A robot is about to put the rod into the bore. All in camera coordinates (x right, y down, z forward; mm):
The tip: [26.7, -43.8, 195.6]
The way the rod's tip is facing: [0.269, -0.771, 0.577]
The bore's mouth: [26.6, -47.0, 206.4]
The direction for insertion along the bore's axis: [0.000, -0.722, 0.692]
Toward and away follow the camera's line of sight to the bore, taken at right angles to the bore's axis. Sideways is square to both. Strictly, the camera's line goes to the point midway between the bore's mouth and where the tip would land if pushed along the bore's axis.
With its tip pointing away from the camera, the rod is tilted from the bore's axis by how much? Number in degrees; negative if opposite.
-3
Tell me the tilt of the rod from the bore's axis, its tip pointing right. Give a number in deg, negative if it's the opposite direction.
+17
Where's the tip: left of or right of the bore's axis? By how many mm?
1.4 mm right
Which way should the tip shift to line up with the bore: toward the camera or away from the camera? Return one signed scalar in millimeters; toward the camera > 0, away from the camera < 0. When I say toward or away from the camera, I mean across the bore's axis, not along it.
-5.3
